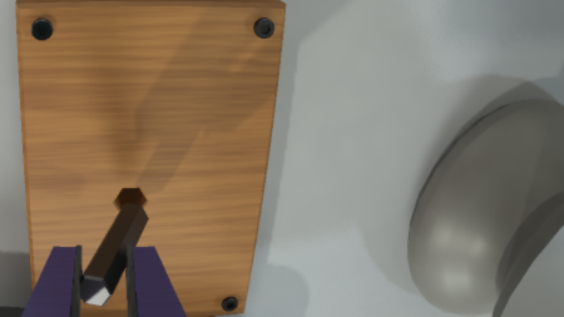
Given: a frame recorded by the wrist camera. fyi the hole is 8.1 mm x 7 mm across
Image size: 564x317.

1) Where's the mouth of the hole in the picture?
(130, 201)

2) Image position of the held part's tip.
(133, 215)

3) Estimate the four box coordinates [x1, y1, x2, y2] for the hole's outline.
[115, 188, 146, 213]

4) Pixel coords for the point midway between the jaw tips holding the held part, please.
(104, 260)

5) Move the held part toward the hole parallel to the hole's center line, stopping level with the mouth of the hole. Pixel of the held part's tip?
(130, 201)

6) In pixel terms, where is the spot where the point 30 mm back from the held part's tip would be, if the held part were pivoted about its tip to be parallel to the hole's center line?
(154, 296)

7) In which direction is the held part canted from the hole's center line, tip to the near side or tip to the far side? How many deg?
far side, 10°

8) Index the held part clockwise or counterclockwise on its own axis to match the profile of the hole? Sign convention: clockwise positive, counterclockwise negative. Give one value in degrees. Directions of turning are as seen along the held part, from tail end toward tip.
0
